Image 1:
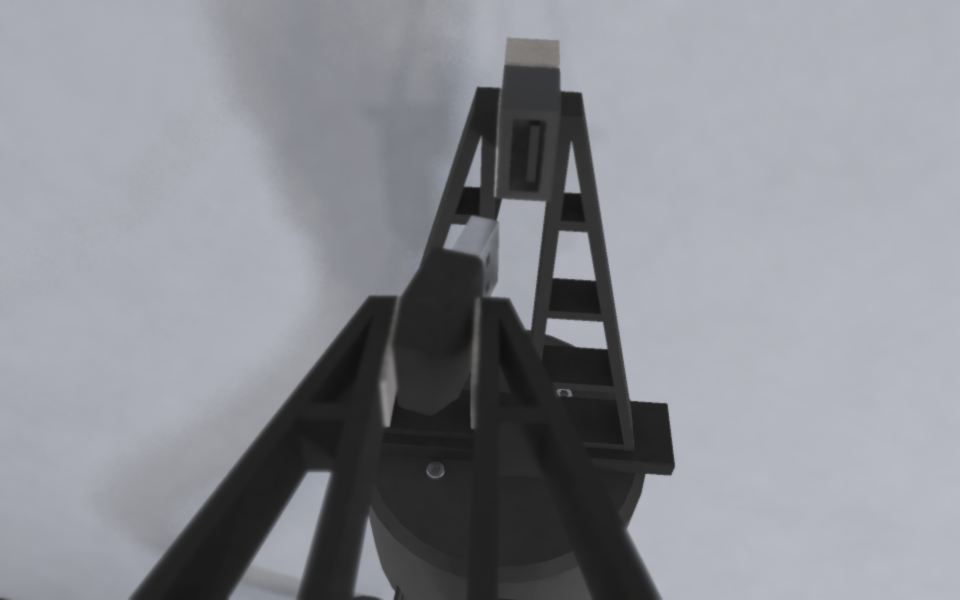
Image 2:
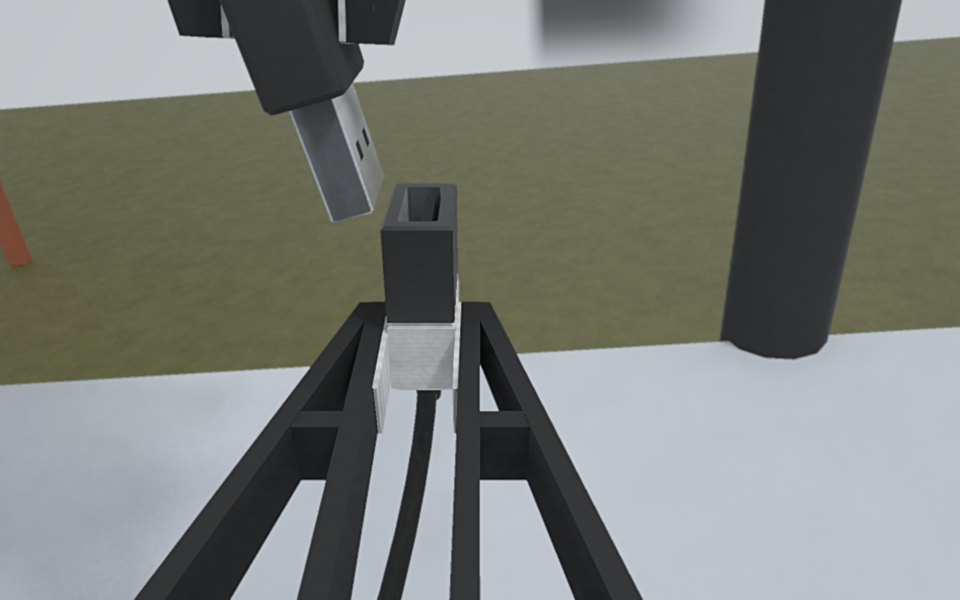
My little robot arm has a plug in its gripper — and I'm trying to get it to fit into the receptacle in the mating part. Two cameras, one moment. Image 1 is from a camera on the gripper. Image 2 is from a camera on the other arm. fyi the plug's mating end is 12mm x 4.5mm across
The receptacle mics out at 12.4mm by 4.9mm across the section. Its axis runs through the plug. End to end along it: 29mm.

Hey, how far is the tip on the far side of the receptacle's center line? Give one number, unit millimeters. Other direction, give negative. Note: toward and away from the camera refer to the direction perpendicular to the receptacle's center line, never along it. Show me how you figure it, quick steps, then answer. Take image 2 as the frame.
Image 2: tip at (360, 199), receptacle at (421, 203)
Image 1: tip at (485, 249), receptacle at (526, 157)
Let g be the gap along the axis, d the offset away from image 2's camera, and s the offset to the right in image 2
s ≈ -7.1 mm
In image 2 it looks 0.6 mm out along the axis: 0.94 g + 0.35 d + 0.01 s = 0.6
In image 1 it looks 14.2 mm out along the axis: 0.53 g - 0.85 d - 0.08 s = 14.2
Solving: g = 5.4 mm, d = -12.7 mm
=> -12.7
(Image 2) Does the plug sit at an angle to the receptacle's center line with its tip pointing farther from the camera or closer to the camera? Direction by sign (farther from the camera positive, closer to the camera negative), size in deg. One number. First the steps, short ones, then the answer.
If it were straight, the plug would be seen about 70° from end-on
It's seen about 74° from end-on
Its tail end leans 74 - 70 = 4° farther from the camera, so its tip points closer to the camera
=> -4
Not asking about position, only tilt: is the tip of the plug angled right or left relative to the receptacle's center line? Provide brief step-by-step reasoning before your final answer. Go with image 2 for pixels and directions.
Tip at (360, 199)
10 mm back along its center line: (327, 108)
If it were straight, that would be at (352, 105)
The difference has a component of 25.3 px left
At about 9.99 px/mm, that's 25.3 / 9.99 = 2.5 mm
Its tail end leans asin(2.5 / 10) = 14° that way, so its tip points right
=> right
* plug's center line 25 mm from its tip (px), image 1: (425, 359)
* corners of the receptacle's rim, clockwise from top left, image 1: (512, 118), (546, 120), (539, 192), (508, 190)
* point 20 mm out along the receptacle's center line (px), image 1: (523, 241)
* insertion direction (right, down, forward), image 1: [0.07, -0.68, 0.73]
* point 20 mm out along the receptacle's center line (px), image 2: (414, 38)
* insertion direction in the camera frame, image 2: [0.00, 0.88, 0.47]
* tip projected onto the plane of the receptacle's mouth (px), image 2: (364, 246)
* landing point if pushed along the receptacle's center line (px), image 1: (487, 227)
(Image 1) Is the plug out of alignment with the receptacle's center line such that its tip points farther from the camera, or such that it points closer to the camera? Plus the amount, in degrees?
farther, 1 degree
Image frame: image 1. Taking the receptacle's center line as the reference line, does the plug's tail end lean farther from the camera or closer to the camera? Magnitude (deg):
closer, 1 degree
